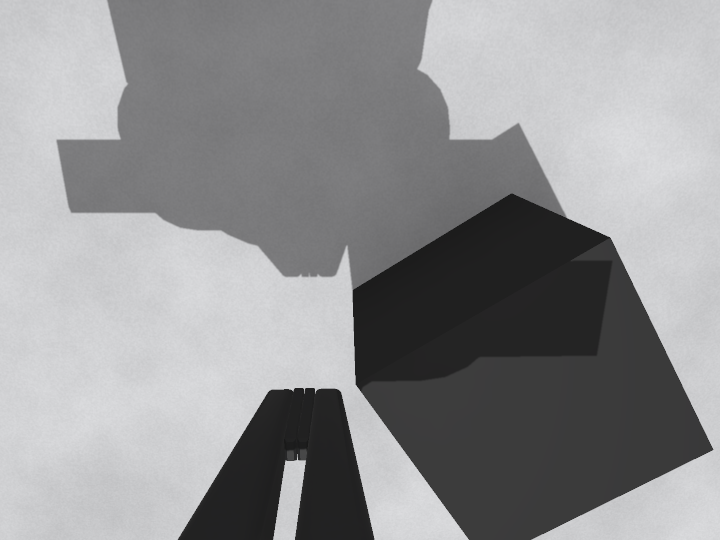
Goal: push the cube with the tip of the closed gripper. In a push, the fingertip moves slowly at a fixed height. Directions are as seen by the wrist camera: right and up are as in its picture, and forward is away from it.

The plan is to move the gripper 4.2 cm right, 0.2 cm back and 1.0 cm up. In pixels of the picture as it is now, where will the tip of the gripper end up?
(489, 354)

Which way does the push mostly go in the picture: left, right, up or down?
right

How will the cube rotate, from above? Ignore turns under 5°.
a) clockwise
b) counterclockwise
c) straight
a
